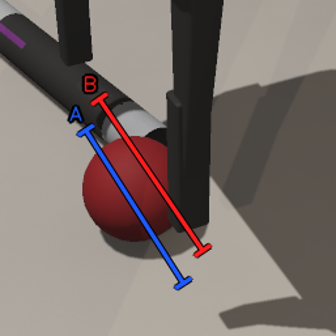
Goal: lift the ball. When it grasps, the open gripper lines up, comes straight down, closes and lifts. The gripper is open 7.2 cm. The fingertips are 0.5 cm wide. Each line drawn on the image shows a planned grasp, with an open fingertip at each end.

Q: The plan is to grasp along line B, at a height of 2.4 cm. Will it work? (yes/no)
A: no
